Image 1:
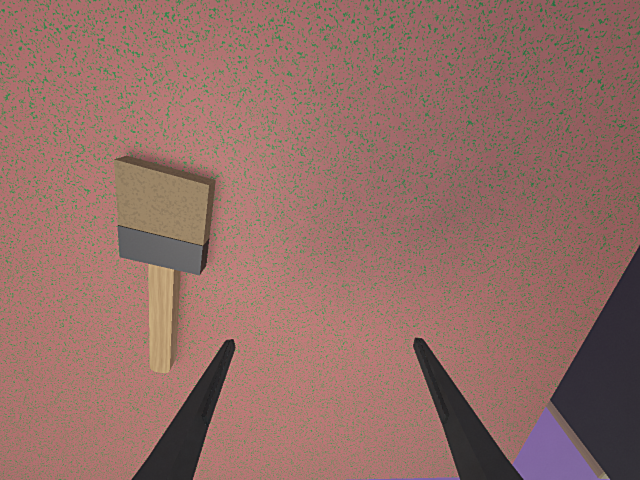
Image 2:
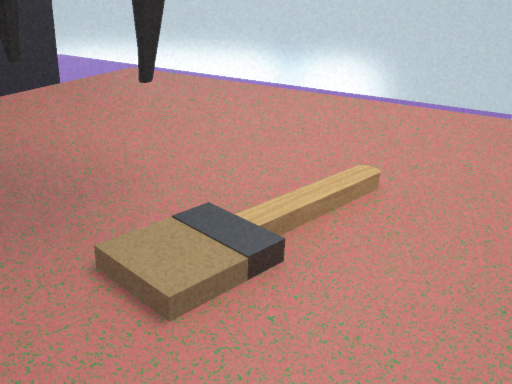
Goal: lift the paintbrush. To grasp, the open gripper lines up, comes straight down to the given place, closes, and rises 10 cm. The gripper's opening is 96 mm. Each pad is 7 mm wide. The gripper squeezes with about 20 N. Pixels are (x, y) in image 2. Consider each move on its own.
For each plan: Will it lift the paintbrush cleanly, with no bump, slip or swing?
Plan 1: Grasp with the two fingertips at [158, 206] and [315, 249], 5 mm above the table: Yes.
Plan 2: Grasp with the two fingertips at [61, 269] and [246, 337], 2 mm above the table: No.
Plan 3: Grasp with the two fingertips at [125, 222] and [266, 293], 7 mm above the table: Yes.
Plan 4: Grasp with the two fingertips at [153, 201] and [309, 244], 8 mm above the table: Yes.
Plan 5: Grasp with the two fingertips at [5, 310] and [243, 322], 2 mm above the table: No.
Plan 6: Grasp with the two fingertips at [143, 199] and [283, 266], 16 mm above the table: No.
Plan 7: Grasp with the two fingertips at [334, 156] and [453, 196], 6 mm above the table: No.
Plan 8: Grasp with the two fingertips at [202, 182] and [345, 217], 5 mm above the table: Yes.
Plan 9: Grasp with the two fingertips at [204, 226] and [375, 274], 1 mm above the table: No.
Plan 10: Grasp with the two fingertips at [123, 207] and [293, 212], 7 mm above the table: No.
